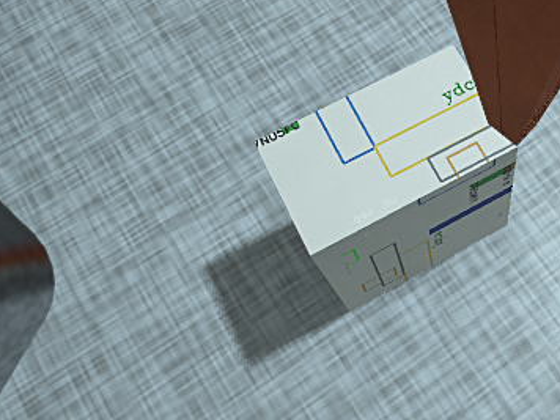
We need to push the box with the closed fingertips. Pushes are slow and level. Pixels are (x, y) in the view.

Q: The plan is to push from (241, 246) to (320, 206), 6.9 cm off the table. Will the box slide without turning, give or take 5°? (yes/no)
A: yes
